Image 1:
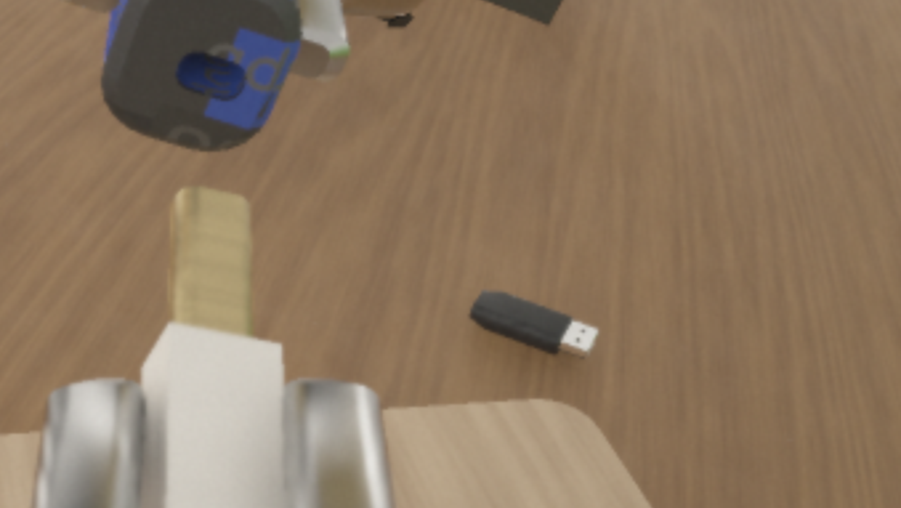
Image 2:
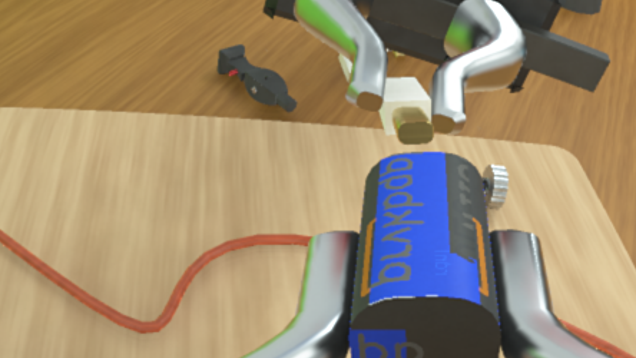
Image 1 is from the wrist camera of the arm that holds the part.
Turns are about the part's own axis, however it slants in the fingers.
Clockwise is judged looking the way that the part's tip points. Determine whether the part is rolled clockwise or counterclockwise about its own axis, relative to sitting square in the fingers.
clockwise

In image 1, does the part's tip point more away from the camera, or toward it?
away

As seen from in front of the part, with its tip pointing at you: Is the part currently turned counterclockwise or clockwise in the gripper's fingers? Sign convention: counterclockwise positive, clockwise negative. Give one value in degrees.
+20
